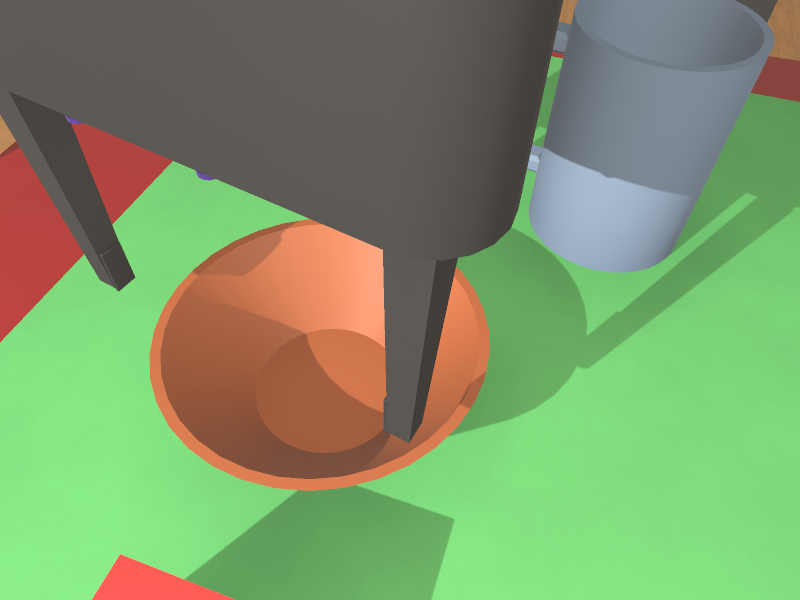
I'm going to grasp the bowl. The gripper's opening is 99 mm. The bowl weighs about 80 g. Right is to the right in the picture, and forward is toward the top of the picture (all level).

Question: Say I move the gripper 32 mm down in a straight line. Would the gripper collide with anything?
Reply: Yes
